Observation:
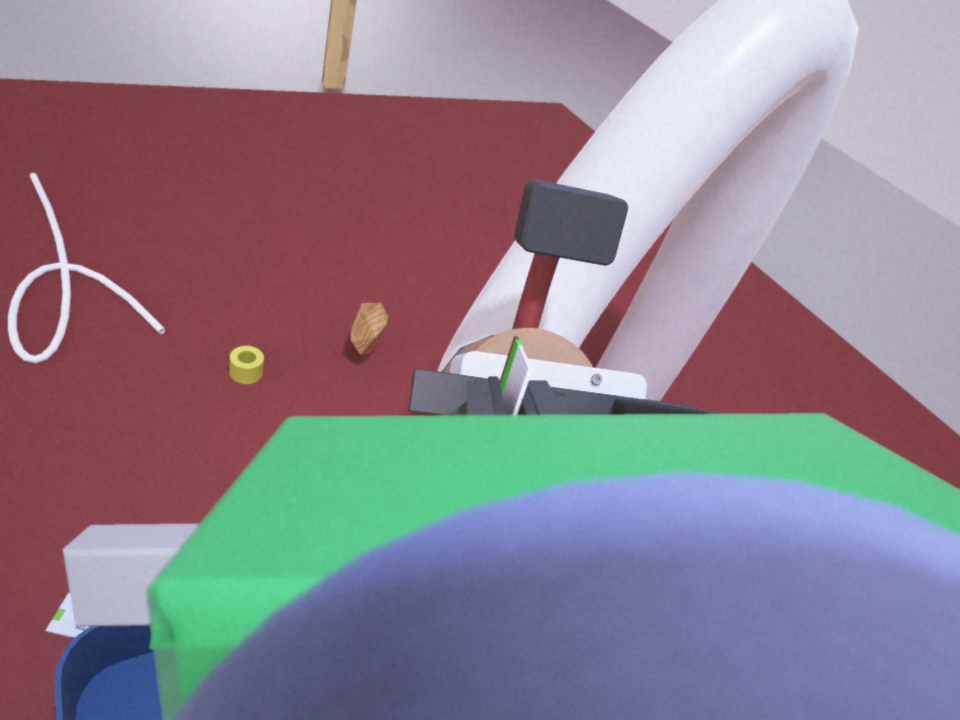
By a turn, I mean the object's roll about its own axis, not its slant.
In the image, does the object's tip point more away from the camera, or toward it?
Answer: away

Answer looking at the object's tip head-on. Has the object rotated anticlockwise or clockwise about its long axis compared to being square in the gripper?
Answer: anticlockwise

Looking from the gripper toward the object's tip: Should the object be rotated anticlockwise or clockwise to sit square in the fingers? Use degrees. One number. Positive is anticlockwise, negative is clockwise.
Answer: 17
